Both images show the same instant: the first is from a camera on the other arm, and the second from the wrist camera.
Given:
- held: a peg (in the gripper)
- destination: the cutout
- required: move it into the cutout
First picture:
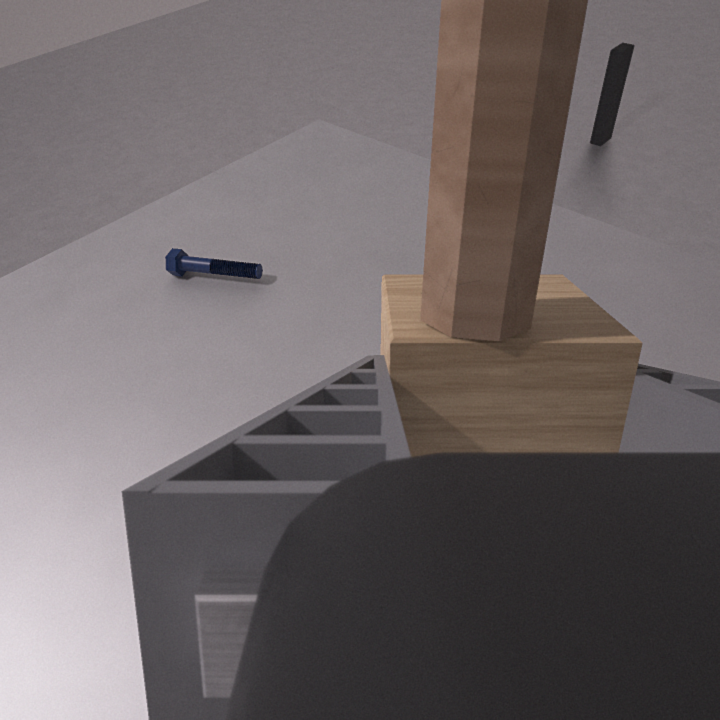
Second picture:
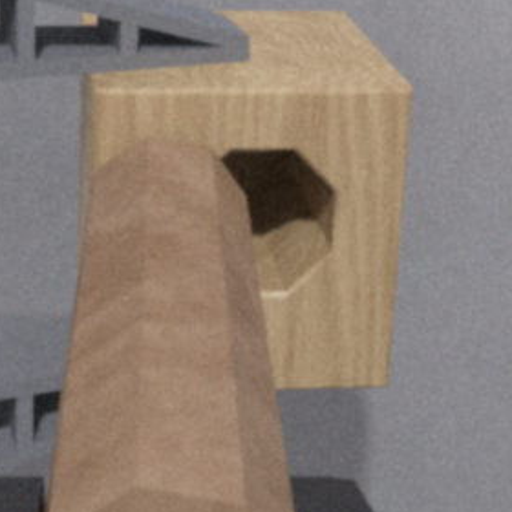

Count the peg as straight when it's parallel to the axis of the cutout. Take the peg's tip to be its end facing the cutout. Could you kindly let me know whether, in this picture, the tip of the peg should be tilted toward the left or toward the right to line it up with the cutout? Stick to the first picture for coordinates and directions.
The tip should be tilted toward the right.
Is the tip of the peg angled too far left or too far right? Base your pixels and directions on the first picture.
Too far left
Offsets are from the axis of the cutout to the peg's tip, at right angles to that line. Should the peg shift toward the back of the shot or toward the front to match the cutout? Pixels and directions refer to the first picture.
Toward the back
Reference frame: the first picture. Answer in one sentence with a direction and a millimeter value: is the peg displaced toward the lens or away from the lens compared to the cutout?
It is displaced 18 mm toward the lens.
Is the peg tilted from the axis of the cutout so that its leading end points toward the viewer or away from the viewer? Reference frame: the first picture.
away
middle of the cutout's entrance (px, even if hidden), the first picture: x=474, y=299
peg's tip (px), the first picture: x=474, y=315
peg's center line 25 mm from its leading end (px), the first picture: x=486, y=217
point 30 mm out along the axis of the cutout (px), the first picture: x=484, y=189
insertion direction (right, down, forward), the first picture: [0.00, 0.91, 0.41]
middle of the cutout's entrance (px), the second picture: x=259, y=223
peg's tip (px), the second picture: x=165, y=211
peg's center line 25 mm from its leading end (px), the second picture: x=165, y=275
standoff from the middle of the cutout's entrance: 2 mm
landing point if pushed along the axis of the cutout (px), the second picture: x=164, y=207
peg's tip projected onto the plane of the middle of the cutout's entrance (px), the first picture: x=474, y=320
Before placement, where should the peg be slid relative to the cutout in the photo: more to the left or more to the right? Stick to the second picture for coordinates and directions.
It should be slid more to the right.
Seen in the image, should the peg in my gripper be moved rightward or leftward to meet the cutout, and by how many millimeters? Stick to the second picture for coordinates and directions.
Rightward, 15 mm
